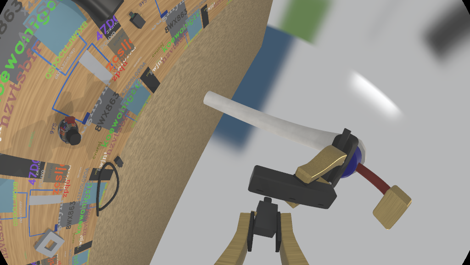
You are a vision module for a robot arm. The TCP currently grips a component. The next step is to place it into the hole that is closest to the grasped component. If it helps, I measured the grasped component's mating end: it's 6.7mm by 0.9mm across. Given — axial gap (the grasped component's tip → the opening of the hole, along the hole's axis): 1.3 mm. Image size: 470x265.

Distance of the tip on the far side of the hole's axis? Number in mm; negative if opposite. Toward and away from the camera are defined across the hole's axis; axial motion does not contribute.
6.2
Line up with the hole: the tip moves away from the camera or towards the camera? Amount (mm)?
6.2 mm towards
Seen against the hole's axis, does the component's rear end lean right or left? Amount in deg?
2° left
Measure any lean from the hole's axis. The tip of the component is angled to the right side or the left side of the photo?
It is angled to the right side.
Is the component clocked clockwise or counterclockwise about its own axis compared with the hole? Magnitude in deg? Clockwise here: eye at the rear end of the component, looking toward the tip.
Unclear from this view: probably between 19° clockwise and 19° counterclockwise. A closer look or another angle would help.
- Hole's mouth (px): (260, 190)
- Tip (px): (268, 197)
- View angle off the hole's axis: 40°
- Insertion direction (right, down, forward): [0.19, -0.33, 0.92]
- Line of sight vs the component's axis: 41°
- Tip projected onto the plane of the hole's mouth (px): (268, 196)
